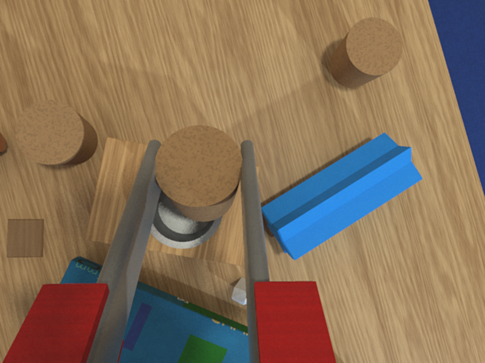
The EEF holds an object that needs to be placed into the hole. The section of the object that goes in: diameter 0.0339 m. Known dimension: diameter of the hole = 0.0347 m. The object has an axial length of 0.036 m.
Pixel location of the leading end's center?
(204, 191)
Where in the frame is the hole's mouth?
(183, 208)
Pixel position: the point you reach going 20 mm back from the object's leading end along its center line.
(201, 177)
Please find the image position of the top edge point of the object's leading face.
(204, 162)
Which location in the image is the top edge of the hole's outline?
(183, 175)
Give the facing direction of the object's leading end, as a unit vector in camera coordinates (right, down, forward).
[-0.04, 0.34, 0.94]
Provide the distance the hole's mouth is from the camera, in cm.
19.0 cm
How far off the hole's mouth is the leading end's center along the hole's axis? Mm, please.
Unclear from nearly end-on: probably 0 to 12 mm. A look from the side would help.
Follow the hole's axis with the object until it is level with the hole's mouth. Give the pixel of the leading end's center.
(204, 191)
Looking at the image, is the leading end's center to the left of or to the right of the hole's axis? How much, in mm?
Right, 10.7 mm
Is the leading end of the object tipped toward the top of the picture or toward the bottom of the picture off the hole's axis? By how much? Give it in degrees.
Down, 17.9 degrees
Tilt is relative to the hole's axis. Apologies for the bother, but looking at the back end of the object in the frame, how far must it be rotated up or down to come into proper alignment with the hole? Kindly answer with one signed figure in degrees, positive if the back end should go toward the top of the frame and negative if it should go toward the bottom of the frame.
-17.9°
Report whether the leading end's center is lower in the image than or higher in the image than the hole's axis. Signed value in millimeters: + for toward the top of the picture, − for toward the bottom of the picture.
+9.1
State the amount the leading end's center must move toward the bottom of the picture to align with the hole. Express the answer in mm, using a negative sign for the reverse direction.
+9.1
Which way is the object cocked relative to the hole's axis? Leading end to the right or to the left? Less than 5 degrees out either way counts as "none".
none
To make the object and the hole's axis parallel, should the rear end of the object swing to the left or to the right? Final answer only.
Right
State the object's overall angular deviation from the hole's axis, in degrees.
18.3 degrees
